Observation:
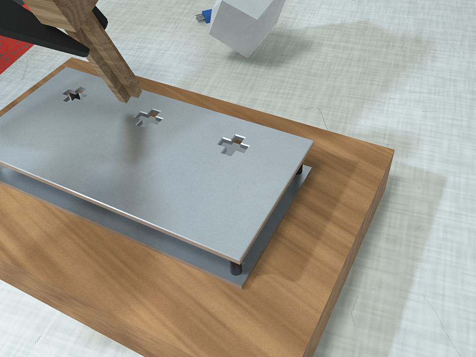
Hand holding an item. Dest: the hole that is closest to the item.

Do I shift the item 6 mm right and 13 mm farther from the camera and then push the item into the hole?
Not yet. That move goes the wrong way. Tilt the item's top 15° right and 15° farther from the camera, pivoting on its tip. Move the item 6 mm right and 13 mm closer to the camera. Then guide it straight in.
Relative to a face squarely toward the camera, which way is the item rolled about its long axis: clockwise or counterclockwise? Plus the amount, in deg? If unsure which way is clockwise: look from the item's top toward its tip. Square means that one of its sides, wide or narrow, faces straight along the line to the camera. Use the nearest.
Counterclockwise, 31°
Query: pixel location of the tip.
[129, 91]
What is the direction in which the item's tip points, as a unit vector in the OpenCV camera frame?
[0.22, 0.42, 0.88]
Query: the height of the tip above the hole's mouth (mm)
9 mm
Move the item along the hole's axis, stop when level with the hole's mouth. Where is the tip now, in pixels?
[133, 105]
